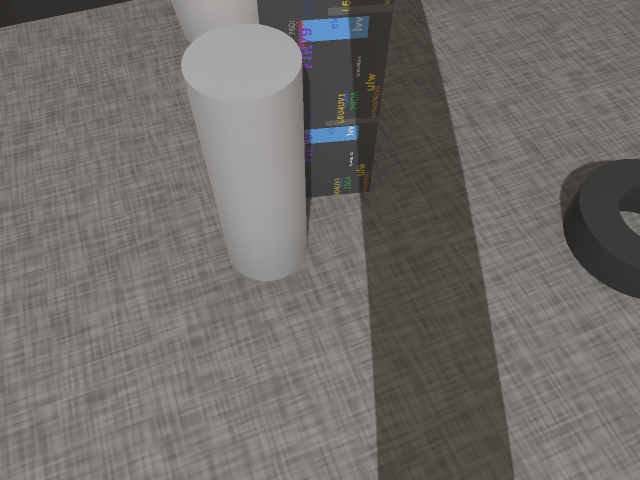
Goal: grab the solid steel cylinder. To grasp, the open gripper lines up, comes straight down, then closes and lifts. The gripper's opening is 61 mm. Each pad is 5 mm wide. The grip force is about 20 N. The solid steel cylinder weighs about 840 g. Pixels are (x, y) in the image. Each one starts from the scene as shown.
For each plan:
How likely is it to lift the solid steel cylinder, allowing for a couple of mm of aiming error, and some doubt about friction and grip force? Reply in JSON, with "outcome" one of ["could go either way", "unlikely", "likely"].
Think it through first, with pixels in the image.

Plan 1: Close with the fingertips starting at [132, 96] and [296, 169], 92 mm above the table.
Way in: clear.
The fingers overlap it by 12 mm from their tips.
They meet a corner or a slope.
That's too steep for friction to hold.
Answer: {"outcome": "unlikely"}

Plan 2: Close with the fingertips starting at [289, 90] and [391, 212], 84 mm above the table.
Way in: a finger hits the solid steel cylinder at [288, 37].
Answer: {"outcome": "unlikely"}

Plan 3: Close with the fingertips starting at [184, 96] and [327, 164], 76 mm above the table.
Way in: clear.
The fingers overlap it by 28 mm from their tips.
Width at the pads: 36 mm
Once gripped, the pads press on it head-on.
Weight: about 840 g
Center of mass: [257, 173], 1 mm horizontally from the middle of where it's gripped
The pads can hold that.
Answer: {"outcome": "likely"}

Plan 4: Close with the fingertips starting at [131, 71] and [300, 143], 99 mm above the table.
Way in: clear.
The fingers overlap it by 5 mm from their tips.
They meet a corner or a slope.
That's too steep for friction to hold.
Answer: {"outcome": "unlikely"}

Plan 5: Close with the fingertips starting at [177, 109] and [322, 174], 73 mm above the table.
Way in: clear.
The fingers overlap it by 31 mm from their tips.
Width at the pads: 35 mm
Once gripped, the pads press on it about 5° from head-on.
Weight: about 840 g
Center of mass: [257, 173], 4 mm horizontally from the middle of where it's gripped
The pads can hold that.
Answer: {"outcome": "likely"}

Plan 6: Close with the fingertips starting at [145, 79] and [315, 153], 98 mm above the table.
Way in: clear.
The fingers overlap it by 6 mm from their tips.
They only catch its edge, so the first finger pushes it aside.
Answer: {"outcome": "unlikely"}
